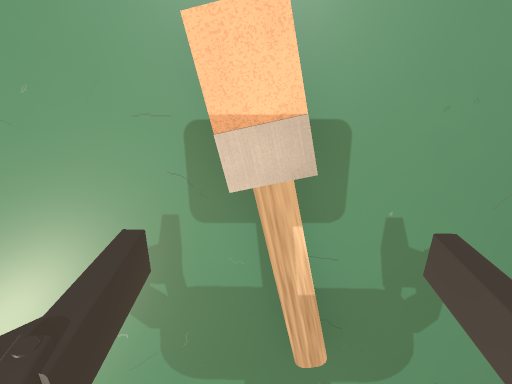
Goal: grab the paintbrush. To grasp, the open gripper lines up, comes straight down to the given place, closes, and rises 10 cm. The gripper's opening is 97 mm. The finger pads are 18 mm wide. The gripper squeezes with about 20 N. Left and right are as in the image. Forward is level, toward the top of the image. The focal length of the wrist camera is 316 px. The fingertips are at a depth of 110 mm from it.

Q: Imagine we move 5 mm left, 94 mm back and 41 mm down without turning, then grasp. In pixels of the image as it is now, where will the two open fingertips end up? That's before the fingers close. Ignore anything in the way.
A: (184, 349) and (351, 352)

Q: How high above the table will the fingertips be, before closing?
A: 5 mm

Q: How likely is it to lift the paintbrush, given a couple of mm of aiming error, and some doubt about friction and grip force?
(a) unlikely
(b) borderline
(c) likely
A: c

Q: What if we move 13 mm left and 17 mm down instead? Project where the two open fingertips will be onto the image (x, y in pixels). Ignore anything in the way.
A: (130, 227) and (375, 231)

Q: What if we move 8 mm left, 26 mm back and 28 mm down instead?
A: (156, 265) and (368, 268)
